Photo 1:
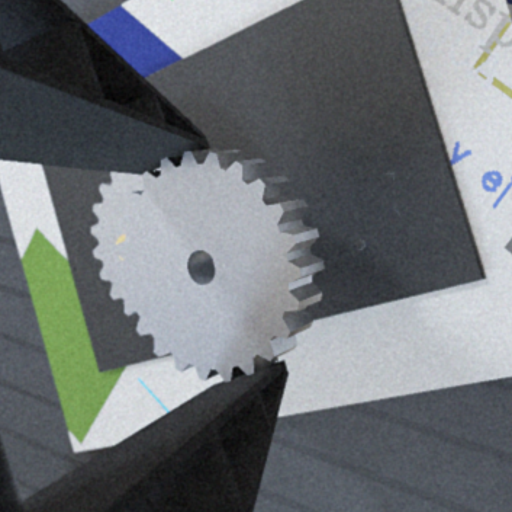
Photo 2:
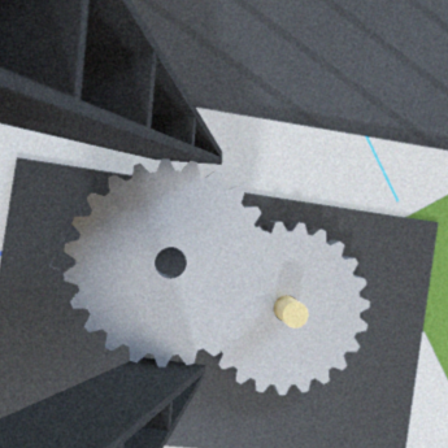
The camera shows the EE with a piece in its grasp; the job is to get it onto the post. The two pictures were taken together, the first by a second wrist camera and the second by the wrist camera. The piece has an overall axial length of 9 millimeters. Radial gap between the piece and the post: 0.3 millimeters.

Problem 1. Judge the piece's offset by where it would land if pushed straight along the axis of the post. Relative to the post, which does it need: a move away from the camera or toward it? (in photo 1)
away
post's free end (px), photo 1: (125, 248)
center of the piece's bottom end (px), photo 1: (227, 260)
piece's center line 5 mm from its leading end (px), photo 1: (213, 264)
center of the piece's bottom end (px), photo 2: (169, 259)
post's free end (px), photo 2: (295, 315)
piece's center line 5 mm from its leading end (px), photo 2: (169, 261)
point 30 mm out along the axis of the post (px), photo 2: (323, 335)
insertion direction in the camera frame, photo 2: [-0.18, 0.00, 0.98]
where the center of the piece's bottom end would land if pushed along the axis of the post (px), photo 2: (167, 257)
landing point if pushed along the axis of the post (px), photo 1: (247, 254)
